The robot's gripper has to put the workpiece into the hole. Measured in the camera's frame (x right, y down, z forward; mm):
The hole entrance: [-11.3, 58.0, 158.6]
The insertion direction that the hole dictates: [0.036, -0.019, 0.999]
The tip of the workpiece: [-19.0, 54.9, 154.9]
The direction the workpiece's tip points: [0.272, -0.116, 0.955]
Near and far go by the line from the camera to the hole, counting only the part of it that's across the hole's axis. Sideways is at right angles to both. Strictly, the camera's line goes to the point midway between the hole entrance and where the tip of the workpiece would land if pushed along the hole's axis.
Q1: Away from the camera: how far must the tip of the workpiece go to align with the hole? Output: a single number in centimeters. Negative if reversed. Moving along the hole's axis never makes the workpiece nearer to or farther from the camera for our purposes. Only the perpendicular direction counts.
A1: 0.06
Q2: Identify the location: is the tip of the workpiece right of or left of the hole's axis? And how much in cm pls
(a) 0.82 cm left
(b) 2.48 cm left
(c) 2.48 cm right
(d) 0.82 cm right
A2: a
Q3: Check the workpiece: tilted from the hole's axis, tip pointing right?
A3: Yes
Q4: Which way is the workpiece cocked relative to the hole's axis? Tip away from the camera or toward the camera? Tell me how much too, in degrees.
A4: Toward, 10.0°
